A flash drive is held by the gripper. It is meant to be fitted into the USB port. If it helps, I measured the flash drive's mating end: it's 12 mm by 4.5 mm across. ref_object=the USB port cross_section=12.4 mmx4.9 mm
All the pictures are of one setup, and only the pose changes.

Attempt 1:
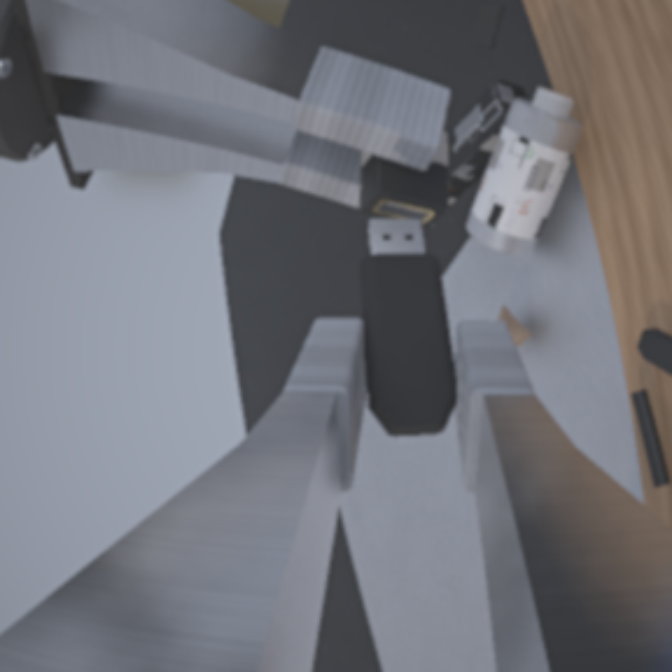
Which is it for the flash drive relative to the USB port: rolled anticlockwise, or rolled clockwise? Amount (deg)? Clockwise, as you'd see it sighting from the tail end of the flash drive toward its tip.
Anticlockwise, 19 degrees
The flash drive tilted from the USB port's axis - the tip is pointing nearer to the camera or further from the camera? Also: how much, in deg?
Further, 10 degrees
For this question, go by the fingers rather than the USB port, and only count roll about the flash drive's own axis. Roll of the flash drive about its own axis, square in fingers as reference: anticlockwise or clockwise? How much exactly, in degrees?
Clockwise, 7 degrees
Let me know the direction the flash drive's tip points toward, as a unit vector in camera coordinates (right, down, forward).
[-0.08, -0.90, 0.44]

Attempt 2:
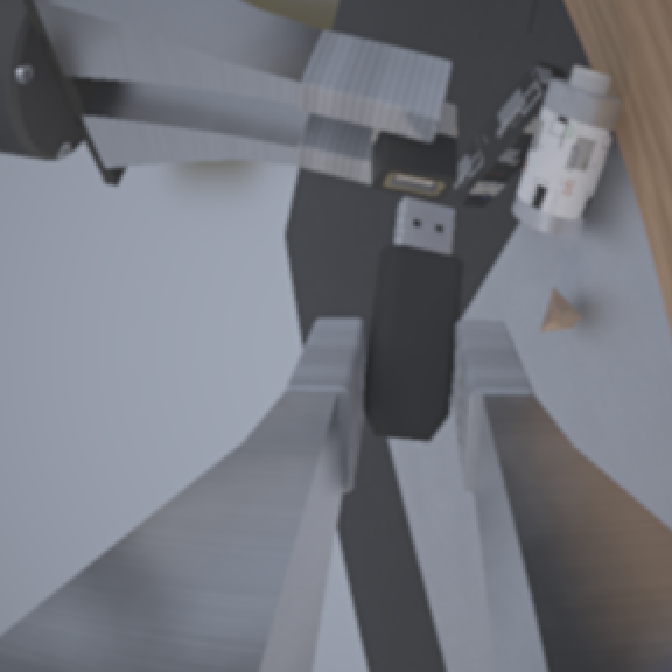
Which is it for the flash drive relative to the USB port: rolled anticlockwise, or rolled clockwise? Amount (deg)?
Clockwise, 1 degree
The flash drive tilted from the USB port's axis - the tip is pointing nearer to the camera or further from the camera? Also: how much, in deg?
Nearer, 5 degrees
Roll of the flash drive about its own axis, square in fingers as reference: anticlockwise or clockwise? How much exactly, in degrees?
Clockwise, 20 degrees
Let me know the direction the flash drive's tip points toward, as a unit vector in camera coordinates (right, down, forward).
[0.11, -0.98, 0.17]

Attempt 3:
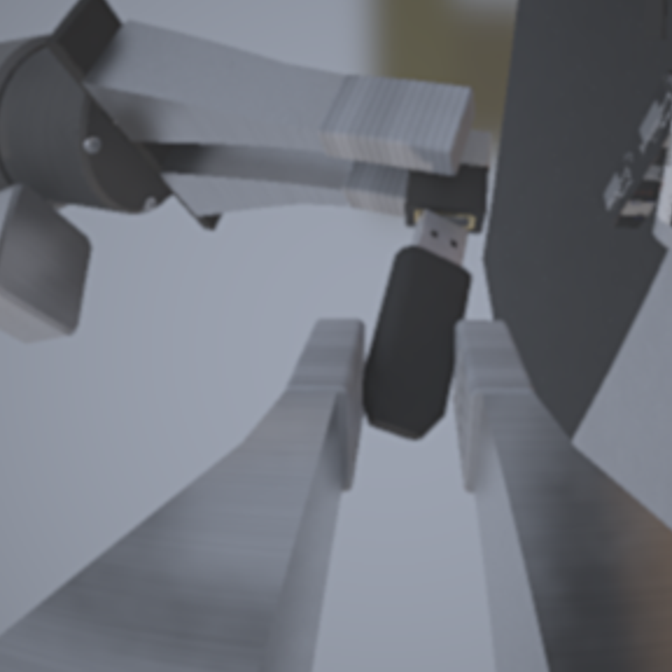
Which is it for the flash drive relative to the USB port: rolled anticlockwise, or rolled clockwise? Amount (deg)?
Clockwise, 25 degrees
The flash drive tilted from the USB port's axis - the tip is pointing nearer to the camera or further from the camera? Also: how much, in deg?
Further, 8 degrees
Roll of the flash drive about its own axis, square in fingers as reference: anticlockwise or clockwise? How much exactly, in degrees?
Clockwise, 27 degrees
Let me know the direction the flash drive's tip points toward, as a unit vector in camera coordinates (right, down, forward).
[0.23, -0.89, 0.40]

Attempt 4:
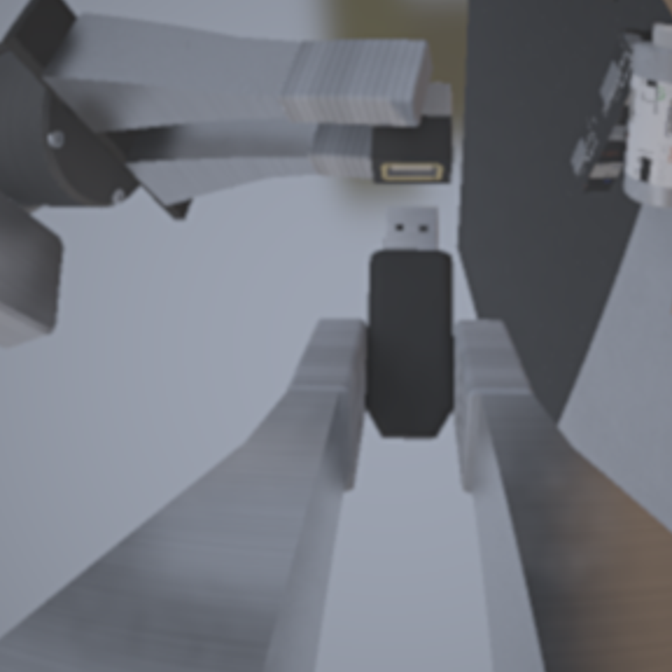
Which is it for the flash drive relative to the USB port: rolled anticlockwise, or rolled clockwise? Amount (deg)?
0 degrees
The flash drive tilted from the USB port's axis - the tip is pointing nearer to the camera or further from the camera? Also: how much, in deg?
0 degrees
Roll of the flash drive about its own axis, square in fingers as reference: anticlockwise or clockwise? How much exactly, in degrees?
0 degrees
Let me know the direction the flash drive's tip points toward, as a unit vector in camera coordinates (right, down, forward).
[0.02, -0.96, 0.27]

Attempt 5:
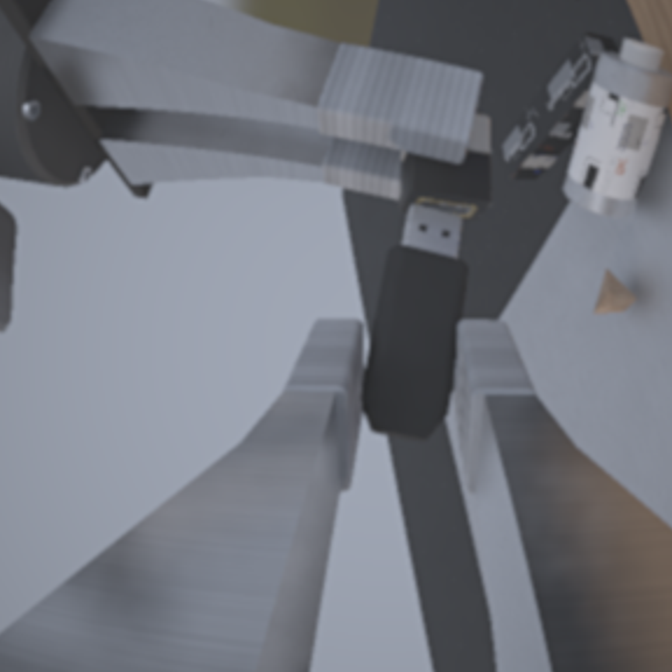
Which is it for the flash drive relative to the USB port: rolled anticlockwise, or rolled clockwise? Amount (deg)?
Anticlockwise, 1 degree
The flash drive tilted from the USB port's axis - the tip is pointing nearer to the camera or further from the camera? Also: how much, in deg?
Further, 7 degrees
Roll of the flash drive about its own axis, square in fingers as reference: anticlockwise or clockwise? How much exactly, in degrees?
Clockwise, 13 degrees
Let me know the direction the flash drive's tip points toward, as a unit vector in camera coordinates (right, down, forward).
[0.17, -0.94, 0.29]

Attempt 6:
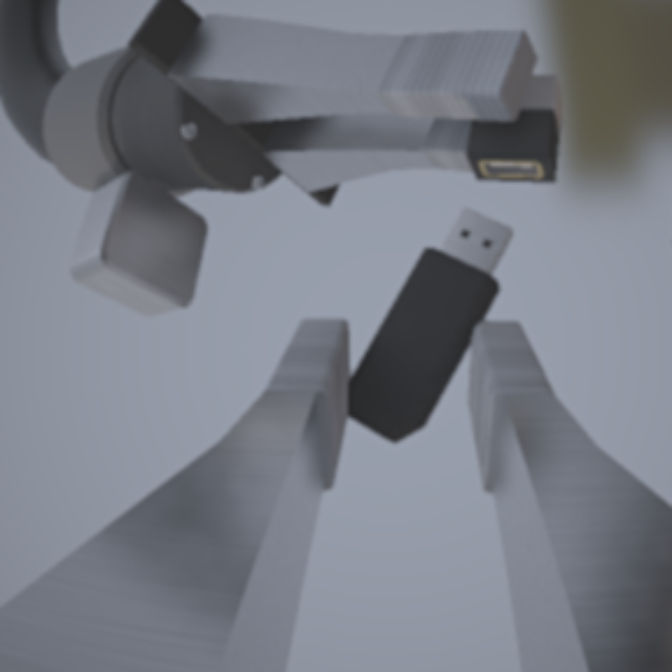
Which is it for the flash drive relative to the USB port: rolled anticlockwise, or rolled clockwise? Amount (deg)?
Clockwise, 8 degrees
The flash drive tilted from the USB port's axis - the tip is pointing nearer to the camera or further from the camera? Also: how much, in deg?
Nearer, 5 degrees
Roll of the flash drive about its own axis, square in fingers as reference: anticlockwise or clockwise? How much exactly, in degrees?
Anticlockwise, 13 degrees
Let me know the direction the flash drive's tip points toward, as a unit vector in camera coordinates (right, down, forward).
[0.49, -0.87, 0.07]

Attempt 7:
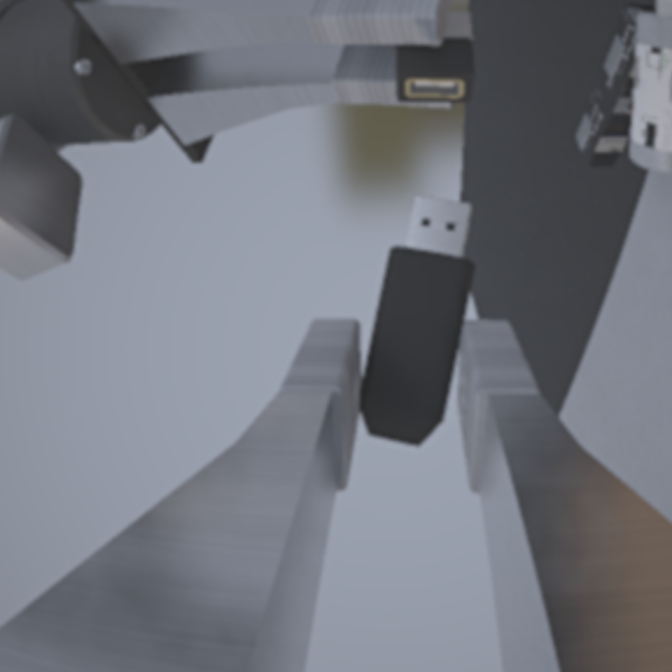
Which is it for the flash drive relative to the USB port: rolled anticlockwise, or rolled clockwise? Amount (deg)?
Anticlockwise, 6 degrees
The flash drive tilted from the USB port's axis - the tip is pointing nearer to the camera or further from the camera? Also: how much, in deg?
Nearer, 14 degrees
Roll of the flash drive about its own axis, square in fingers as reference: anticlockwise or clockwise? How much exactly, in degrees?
Anticlockwise, 7 degrees
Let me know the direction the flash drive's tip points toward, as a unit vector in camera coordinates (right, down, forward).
[0.21, -0.98, 0.01]
